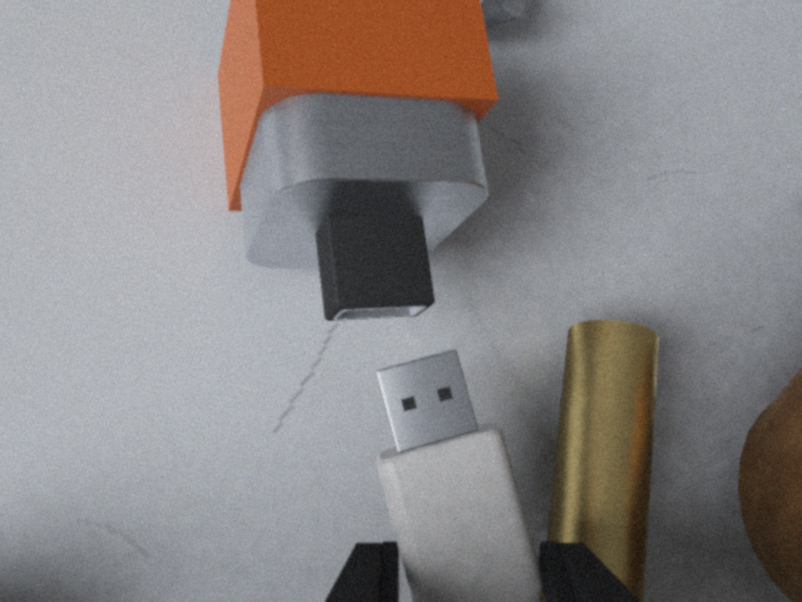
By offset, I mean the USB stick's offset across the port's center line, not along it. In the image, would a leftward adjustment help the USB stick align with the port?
Yes

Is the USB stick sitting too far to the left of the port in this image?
No

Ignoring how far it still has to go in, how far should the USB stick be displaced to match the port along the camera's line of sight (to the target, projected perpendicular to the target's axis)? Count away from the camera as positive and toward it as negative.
+2 mm

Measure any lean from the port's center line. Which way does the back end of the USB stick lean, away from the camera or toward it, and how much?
Away from the camera, 11 degrees.

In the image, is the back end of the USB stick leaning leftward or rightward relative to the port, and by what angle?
Rightward, 7°

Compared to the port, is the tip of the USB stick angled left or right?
Left.

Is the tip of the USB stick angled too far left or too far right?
Too far left
